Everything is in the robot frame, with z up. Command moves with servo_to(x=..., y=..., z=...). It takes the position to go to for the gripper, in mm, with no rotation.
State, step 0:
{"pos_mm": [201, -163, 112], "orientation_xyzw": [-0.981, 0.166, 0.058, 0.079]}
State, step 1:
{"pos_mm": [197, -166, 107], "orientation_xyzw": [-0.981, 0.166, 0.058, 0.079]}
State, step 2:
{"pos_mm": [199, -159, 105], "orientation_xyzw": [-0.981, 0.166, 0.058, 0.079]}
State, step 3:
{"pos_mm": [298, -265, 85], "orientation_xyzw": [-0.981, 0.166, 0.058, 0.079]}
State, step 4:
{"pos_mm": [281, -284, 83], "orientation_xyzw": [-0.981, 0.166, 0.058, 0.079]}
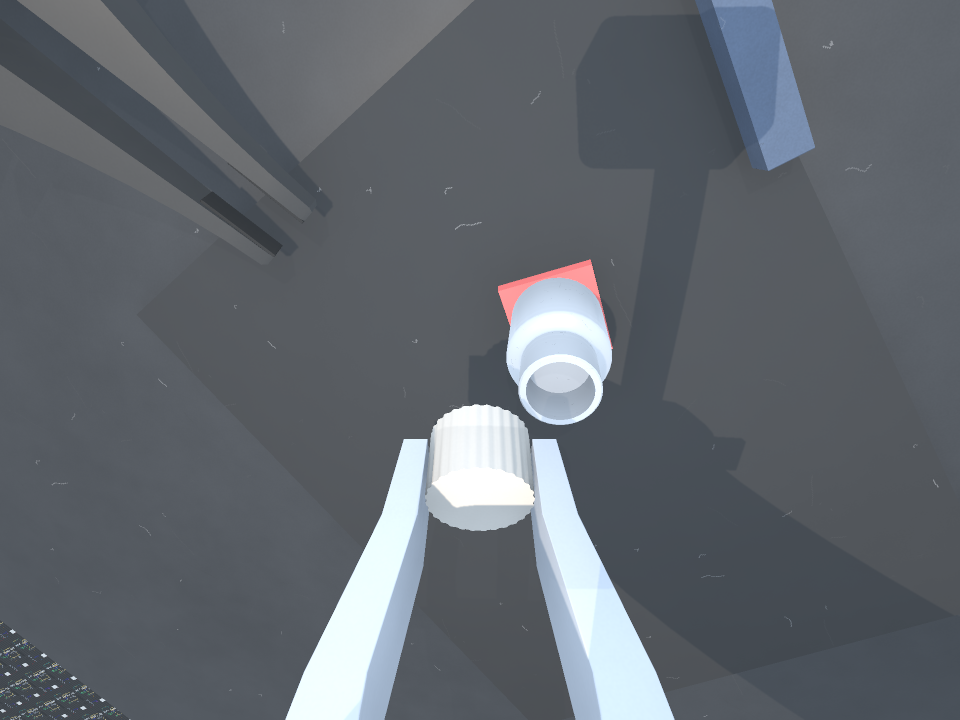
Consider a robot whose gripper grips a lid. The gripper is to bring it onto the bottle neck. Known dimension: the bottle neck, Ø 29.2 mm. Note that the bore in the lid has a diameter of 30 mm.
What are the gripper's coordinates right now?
[281, -284, 83]
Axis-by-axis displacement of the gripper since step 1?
[84, -118, -24]
